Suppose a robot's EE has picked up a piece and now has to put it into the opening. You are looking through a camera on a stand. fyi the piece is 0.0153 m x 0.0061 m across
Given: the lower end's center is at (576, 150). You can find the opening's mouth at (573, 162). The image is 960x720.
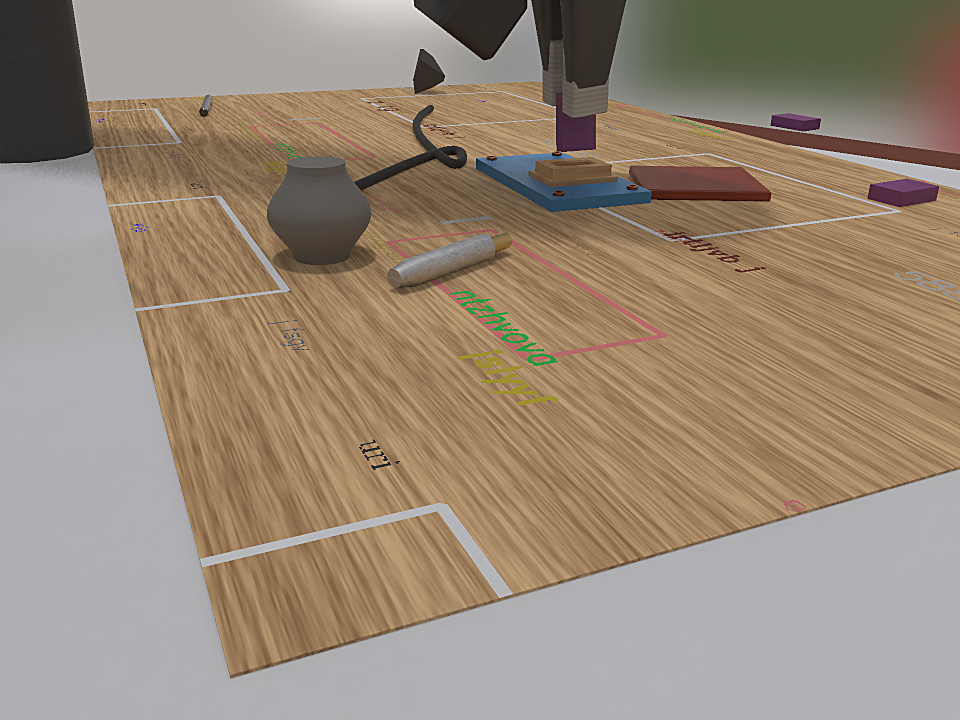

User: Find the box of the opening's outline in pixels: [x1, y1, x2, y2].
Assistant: [551, 159, 595, 166]

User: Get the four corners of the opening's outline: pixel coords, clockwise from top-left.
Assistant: (551, 162), (587, 159), (595, 163), (558, 166)

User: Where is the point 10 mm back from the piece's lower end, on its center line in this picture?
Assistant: (575, 124)

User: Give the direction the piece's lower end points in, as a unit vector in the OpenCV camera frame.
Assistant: [0.04, 0.95, 0.30]

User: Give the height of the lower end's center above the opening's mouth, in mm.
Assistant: 5.2 mm

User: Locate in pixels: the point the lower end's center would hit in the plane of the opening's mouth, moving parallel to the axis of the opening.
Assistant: (575, 163)

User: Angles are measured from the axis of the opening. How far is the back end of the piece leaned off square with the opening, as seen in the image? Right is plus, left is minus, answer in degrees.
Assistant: -3.6°

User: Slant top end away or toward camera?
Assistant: toward

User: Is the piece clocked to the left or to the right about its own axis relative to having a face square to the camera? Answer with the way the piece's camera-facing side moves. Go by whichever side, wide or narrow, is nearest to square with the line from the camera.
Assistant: Right
